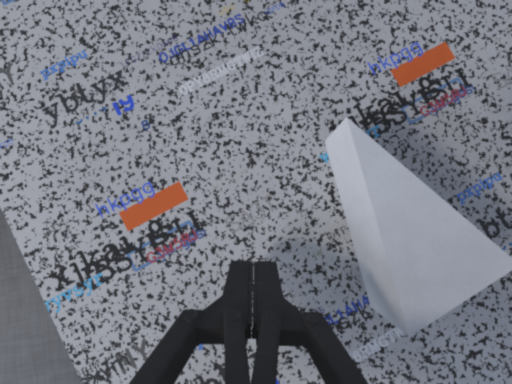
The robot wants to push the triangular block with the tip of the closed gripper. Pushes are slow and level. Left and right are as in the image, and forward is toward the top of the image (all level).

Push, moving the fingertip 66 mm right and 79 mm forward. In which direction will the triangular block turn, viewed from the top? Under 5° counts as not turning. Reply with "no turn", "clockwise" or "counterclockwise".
clockwise

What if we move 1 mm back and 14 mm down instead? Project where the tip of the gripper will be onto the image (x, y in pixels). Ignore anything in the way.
(253, 266)

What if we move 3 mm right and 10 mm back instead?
(260, 291)
